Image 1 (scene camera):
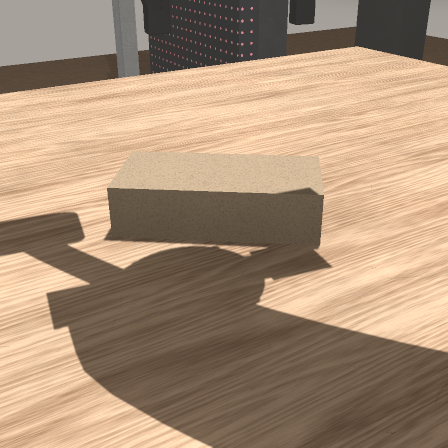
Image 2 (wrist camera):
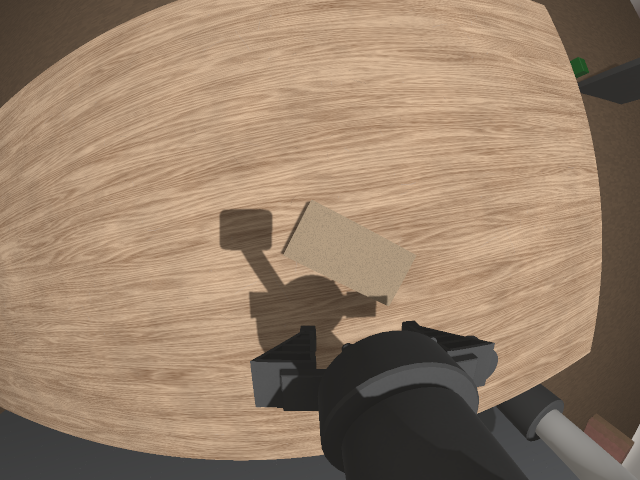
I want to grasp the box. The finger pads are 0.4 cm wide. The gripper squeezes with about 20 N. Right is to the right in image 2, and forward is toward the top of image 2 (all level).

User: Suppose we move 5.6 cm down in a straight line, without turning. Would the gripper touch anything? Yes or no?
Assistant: No
